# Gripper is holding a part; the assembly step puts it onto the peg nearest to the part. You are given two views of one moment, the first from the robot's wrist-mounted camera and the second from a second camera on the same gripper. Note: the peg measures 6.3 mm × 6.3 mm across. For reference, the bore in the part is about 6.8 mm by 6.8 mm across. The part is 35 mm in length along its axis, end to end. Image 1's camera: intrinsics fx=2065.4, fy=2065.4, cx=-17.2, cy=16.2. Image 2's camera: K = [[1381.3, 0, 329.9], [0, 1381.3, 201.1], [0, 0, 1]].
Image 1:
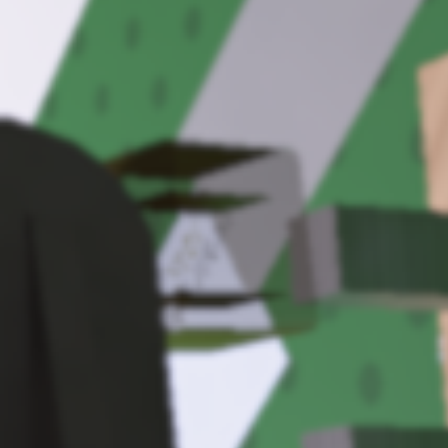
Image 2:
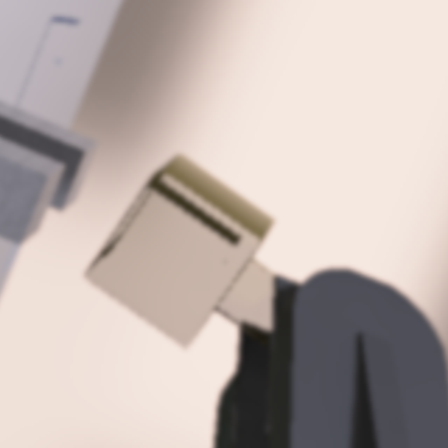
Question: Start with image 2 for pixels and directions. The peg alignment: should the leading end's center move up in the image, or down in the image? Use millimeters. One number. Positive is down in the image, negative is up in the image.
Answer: -1.2

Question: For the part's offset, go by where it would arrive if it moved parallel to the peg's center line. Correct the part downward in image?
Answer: No

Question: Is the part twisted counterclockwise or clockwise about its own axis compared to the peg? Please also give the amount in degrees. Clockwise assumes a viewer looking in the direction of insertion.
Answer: 2° counterclockwise

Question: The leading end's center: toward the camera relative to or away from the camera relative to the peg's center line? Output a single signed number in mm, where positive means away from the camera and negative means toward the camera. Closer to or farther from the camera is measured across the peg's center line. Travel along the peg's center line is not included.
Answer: -0.2

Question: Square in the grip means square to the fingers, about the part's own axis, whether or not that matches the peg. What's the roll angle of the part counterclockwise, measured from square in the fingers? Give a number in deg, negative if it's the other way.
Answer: -25

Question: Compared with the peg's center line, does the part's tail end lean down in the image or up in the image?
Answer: down

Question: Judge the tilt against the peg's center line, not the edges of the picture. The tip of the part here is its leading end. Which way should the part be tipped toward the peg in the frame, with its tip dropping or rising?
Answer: dropping
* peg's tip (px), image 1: (312, 254)
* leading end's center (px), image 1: (250, 254)
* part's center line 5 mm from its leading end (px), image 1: (196, 251)
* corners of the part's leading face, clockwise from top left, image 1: (183, 186), (301, 147), (324, 328), (202, 356)
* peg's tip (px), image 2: (80, 176)
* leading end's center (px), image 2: (132, 212)
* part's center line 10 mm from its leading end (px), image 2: (219, 273)
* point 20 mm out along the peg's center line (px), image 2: (275, 258)
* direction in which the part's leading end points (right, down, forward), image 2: [-0.82, -0.58, -0.04]
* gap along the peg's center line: 5.8 mm
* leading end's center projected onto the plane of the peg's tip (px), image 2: (75, 188)
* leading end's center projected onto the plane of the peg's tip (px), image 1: (321, 257)

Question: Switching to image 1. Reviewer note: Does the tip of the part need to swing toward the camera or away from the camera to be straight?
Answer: The tip needs to swing 12° toward the camera.

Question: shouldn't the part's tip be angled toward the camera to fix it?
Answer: yes
